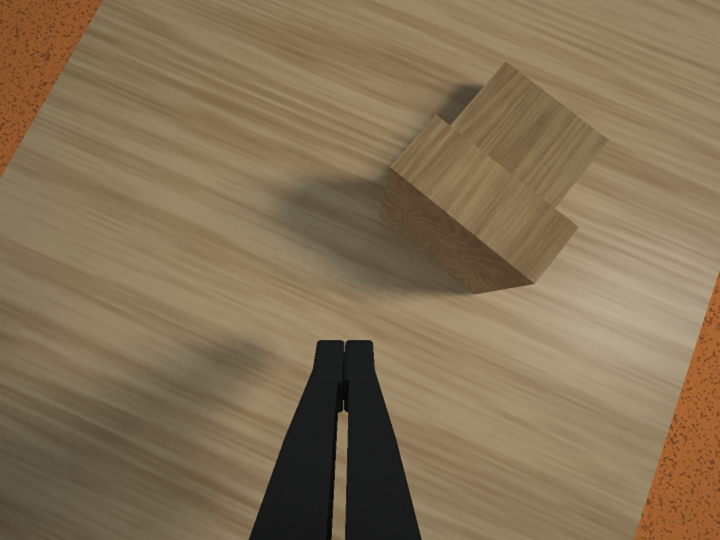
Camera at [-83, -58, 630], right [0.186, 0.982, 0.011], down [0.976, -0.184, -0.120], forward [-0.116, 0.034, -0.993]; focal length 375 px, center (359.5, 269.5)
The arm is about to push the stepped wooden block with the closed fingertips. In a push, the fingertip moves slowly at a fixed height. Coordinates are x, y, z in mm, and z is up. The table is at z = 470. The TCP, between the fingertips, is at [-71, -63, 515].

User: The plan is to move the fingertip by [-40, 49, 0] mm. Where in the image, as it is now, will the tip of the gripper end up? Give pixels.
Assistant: [475, 200]

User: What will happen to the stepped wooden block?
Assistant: It slides along with almost no turn.

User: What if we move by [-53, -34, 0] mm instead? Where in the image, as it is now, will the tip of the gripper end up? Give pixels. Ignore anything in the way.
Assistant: [206, 206]

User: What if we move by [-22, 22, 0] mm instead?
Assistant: [400, 271]

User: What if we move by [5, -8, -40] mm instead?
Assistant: [330, 360]

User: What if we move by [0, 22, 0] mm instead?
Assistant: [415, 342]

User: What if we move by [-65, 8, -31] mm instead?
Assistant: [336, 182]

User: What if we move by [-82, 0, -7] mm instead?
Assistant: [302, 115]
